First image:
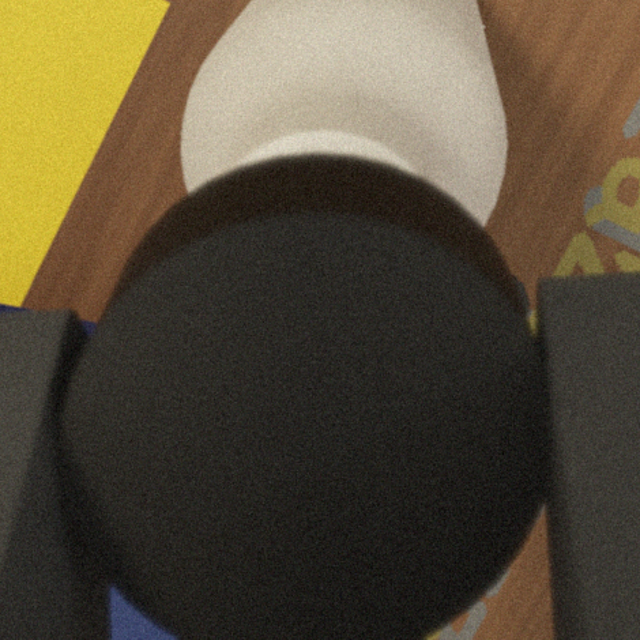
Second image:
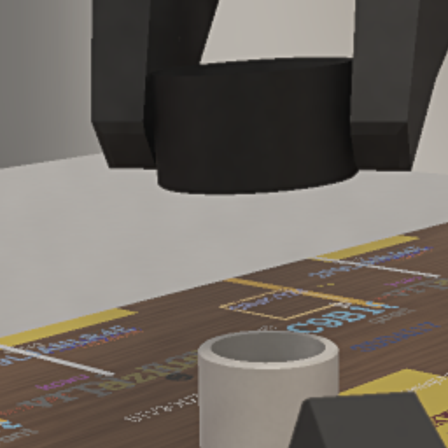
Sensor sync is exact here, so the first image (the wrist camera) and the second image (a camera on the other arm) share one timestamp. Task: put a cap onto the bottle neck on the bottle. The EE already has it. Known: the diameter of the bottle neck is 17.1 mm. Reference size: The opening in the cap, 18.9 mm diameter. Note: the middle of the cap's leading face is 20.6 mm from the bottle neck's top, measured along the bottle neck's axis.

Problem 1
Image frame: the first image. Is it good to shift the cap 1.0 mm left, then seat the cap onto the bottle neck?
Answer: No. Swing the cap's tail end 3° left, pivoting on its leading end. Then make that move, and slide it straight on.
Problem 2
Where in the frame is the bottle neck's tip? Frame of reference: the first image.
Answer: (323, 251)
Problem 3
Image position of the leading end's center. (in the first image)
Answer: (318, 353)
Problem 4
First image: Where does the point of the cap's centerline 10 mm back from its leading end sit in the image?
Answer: (315, 421)
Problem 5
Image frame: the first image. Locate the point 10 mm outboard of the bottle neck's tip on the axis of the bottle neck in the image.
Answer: (314, 296)
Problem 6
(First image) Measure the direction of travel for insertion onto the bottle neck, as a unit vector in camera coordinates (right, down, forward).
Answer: [-0.11, -0.20, 0.97]
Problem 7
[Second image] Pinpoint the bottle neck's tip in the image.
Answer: (267, 347)
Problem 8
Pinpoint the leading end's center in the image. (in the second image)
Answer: (257, 178)
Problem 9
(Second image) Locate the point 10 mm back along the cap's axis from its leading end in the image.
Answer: (252, 94)
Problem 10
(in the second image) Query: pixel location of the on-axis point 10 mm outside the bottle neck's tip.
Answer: (266, 266)
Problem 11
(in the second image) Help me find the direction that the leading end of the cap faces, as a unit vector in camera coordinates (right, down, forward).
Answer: [0.07, 0.98, 0.19]
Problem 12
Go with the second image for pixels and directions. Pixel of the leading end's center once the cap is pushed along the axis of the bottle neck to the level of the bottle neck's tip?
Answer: (259, 346)
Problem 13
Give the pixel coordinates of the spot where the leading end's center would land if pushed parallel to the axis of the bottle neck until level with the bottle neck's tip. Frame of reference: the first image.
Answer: (338, 249)
